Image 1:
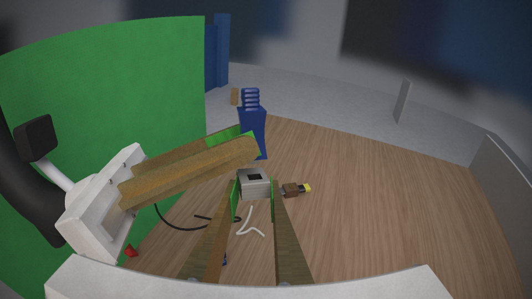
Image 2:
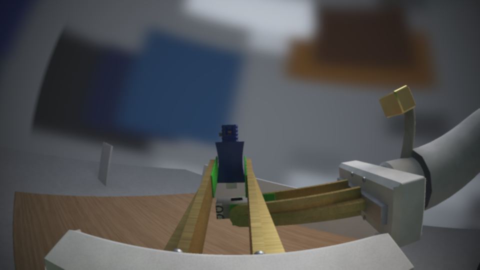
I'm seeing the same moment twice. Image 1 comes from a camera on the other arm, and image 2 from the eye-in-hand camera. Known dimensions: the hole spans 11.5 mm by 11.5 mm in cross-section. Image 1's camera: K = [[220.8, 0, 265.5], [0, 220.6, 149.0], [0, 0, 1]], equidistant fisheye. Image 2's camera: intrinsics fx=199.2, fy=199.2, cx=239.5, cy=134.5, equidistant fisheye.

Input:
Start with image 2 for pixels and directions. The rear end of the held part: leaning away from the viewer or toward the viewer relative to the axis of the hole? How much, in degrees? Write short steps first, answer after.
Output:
If it were straight, the held part would be seen about 79° from end-on
It's seen about 77° from end-on
Its rear end leans 79 - 77 = 2° toward the viewer, so its leading end points away from the viewer
Answer: 2° toward
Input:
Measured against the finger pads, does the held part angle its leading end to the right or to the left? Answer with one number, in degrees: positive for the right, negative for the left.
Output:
1
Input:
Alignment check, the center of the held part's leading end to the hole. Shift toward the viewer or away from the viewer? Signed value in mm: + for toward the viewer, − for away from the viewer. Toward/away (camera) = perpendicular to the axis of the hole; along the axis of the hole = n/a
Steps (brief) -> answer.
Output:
Image 2: leading end at [231, 187], hole at [236, 199]
Image 1: leading end at [252, 161], hole at [254, 176]
Let g be the gap along the axis, d the offset away from image 2's camera, and s the offset to the right in image 2
s ≈ -4.0 mm
In image 2 it looks 12.3 mm out along the axis: 0.97 g + 0.25 d = 12.3
In image 1 it looks -1.6 mm across the axis (right is positive): 0.98 d + 0.2 s = -1.6
Solving: g = 12.9 mm, d = -0.8 mm
Answer: -0.8
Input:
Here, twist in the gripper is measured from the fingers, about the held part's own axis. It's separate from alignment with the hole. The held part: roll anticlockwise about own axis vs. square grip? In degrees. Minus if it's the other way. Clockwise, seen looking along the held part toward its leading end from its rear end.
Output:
0
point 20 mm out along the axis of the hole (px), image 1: [254, 155]
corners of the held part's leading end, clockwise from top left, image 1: [246, 159], [257, 158], [259, 163], [247, 164]
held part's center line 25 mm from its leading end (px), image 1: [251, 134]
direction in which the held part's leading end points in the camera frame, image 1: [0.02, 0.93, 0.36]
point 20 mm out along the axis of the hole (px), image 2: [235, 180]
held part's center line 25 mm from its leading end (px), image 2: [230, 163]
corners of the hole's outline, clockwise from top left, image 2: [231, 198], [241, 197], [242, 200], [231, 200]
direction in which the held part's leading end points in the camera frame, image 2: [0.03, 1.00, -0.03]
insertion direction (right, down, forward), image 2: [0.07, 1.00, -0.07]
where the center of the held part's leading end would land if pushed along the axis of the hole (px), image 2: [232, 199]
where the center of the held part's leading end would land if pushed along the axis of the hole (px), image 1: [252, 174]
